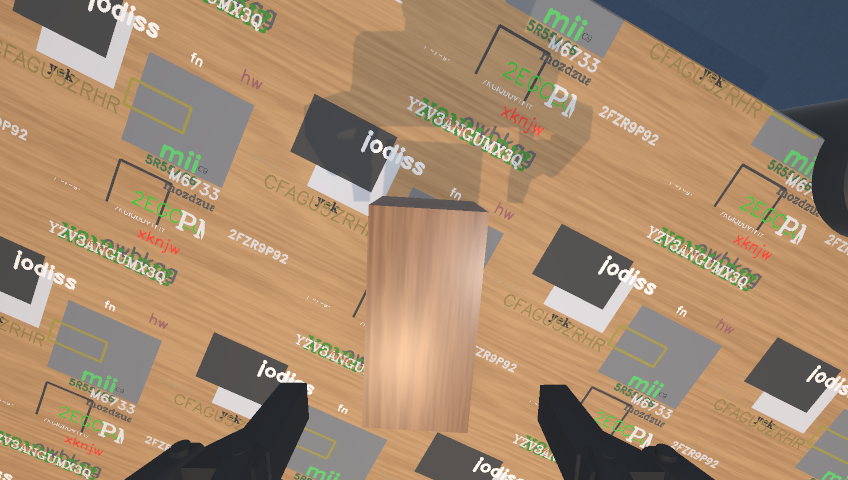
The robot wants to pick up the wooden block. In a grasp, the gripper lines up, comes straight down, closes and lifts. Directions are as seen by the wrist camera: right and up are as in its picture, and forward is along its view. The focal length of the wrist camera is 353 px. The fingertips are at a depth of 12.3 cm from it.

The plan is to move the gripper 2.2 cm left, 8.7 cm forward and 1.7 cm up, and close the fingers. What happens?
A finger hits the wooden block on the way in.

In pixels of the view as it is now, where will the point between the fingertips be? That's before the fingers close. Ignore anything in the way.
(387, 305)

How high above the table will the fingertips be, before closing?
2.2 cm

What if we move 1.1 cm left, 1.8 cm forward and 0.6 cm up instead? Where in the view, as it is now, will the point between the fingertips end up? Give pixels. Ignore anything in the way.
(396, 365)
